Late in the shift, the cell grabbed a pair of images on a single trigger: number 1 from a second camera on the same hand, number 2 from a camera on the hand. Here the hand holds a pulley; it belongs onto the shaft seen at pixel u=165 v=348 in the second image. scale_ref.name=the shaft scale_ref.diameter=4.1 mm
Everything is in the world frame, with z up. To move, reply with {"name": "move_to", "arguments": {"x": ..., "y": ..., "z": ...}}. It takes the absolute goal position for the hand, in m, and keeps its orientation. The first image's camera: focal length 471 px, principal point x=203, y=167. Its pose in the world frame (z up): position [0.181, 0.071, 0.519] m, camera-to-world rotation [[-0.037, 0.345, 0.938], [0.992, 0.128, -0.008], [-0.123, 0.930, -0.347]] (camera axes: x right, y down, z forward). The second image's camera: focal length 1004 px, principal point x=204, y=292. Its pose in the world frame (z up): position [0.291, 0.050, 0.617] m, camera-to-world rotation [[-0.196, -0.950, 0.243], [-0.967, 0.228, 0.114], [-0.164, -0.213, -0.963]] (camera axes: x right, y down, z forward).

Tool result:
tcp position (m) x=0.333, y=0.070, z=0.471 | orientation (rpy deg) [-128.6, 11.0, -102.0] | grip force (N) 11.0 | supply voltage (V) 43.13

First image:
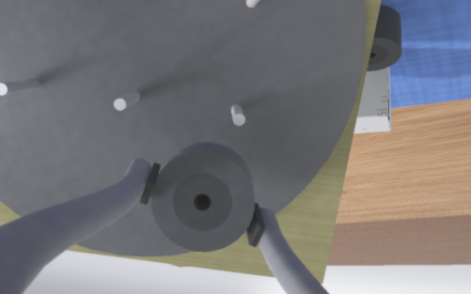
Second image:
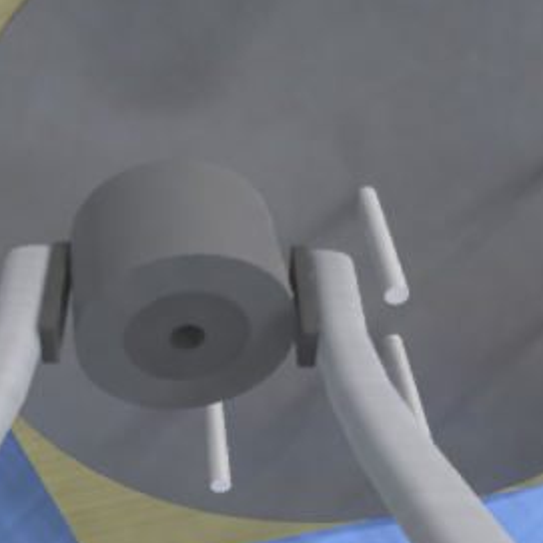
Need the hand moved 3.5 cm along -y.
{"name": "move_to", "arguments": {"x": 0.333, "y": 0.035, "z": 0.471}}
